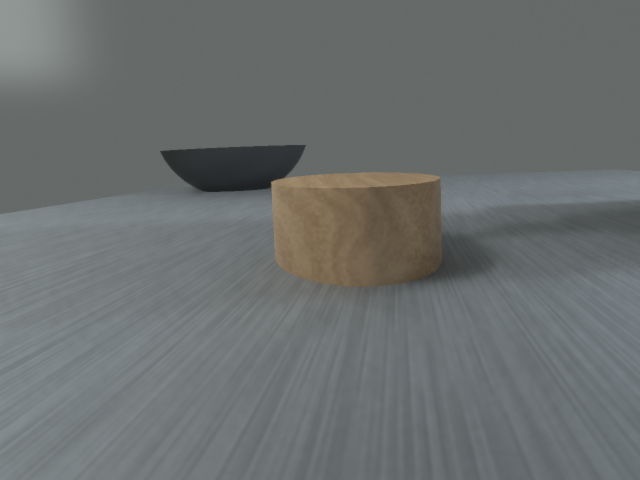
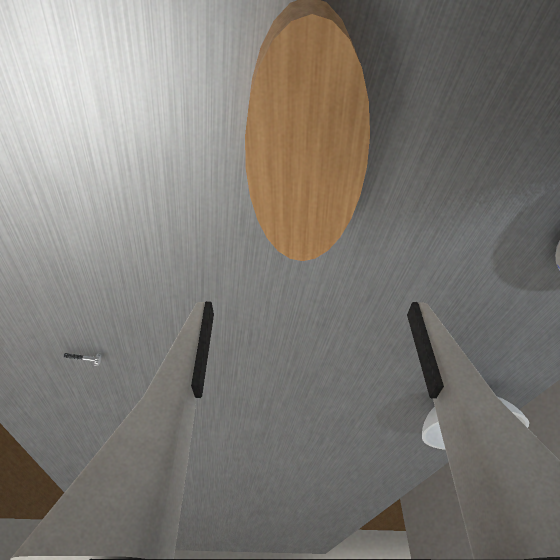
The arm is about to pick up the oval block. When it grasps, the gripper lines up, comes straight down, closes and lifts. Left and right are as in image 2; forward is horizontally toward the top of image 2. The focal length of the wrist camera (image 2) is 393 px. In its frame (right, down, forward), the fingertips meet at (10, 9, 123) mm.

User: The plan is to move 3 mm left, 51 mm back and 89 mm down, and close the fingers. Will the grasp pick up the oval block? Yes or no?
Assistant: No

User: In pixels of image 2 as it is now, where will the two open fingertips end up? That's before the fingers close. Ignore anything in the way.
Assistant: (237, 239) and (346, 240)

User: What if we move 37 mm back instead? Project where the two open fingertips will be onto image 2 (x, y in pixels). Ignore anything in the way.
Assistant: (225, 368) and (385, 369)

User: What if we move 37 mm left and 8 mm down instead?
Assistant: (103, 287) and (290, 288)
